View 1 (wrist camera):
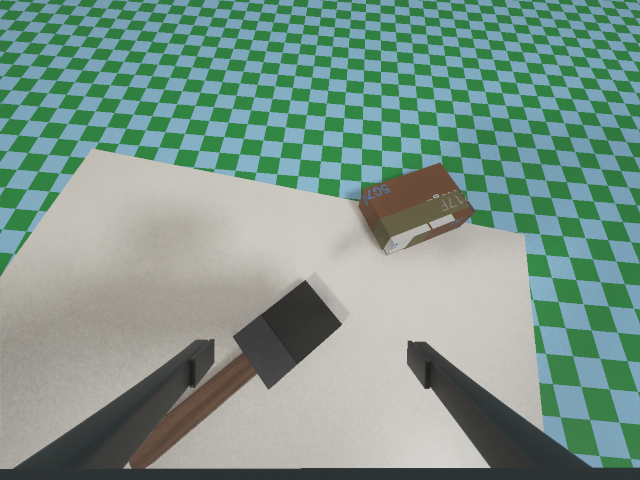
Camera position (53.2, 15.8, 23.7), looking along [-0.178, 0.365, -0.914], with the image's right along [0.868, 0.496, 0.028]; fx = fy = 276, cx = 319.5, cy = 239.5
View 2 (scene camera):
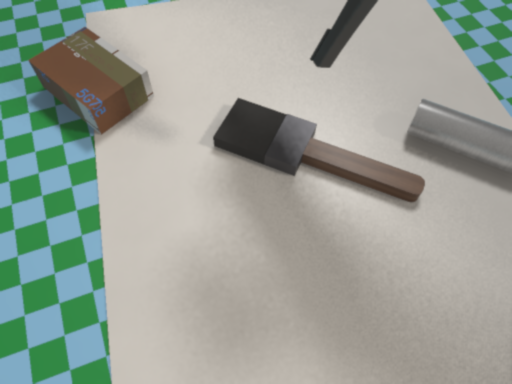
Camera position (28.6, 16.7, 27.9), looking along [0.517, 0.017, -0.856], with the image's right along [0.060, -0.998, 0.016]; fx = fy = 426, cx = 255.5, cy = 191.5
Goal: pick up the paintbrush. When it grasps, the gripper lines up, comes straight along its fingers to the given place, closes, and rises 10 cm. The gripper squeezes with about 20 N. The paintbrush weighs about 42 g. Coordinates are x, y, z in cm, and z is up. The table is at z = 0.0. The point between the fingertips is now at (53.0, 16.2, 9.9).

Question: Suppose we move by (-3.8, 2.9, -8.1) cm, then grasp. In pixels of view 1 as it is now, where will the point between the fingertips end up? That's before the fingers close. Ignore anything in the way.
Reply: (289, 295)

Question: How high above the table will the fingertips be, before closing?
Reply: 1.8 cm

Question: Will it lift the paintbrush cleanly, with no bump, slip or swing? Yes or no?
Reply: No
